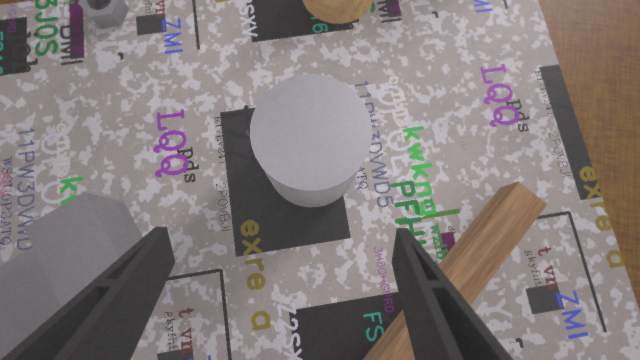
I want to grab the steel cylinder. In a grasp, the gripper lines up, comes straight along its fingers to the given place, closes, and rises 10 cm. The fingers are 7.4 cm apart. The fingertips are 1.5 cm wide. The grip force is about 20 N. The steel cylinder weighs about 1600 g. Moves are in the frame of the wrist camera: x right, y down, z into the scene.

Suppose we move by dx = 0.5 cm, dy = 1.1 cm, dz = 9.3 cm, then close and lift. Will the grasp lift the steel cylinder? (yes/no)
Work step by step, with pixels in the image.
Open fingertips: [247, 233] and [369, 234]
Their height above the table: 2.2 cm
Way in: clear.
Between the pads: nothing. They close 1.7 cm to the side of it.
Answer: no

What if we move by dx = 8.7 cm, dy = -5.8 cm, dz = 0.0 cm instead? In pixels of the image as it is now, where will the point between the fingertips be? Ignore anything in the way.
[543, 71]

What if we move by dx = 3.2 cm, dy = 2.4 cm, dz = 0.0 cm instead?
[378, 316]

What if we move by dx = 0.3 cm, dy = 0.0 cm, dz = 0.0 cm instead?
[293, 243]

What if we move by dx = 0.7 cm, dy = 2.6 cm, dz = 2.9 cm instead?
[307, 293]
